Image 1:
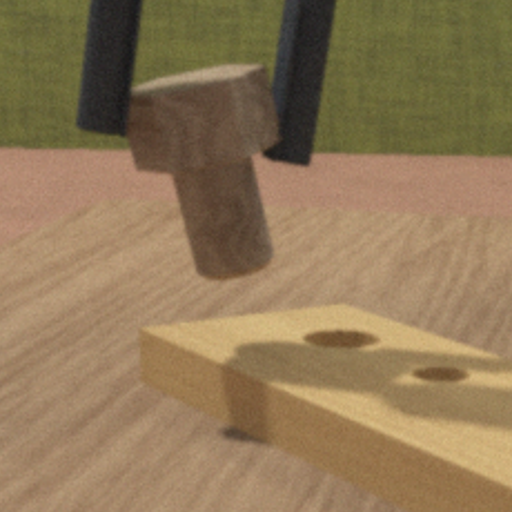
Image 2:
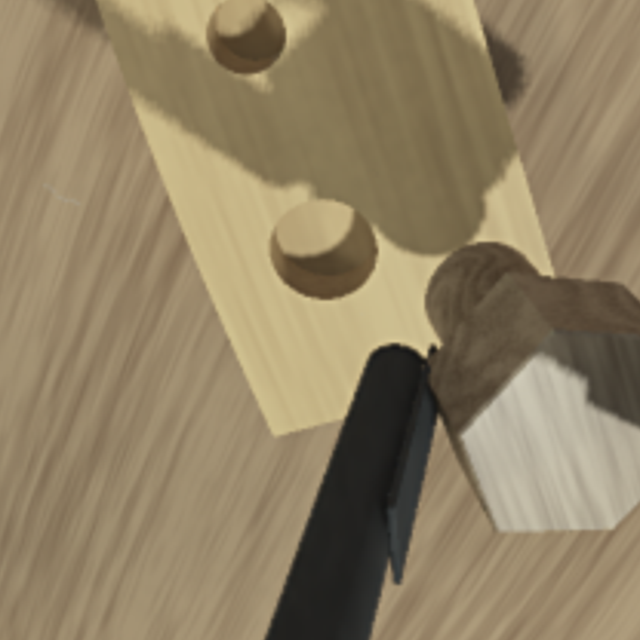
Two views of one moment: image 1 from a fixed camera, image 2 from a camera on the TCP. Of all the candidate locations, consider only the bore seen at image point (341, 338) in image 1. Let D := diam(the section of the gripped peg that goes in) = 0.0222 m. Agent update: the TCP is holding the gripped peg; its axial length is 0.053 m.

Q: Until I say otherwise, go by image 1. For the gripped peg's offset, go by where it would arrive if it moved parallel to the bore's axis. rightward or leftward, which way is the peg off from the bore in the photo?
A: leftward

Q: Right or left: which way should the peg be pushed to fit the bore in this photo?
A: It should be pushed to the right.

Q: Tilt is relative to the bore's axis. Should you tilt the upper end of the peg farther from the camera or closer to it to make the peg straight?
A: farther

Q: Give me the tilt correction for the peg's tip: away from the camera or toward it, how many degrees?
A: Toward the camera, 3°

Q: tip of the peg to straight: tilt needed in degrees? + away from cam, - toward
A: -3°

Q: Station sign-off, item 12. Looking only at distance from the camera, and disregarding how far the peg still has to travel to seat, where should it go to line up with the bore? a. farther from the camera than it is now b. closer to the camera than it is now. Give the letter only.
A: a

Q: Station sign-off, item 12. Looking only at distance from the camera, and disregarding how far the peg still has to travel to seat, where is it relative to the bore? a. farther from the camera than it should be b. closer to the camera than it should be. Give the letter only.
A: b

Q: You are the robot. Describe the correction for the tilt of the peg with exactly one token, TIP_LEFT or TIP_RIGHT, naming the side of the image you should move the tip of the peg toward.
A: TIP_LEFT
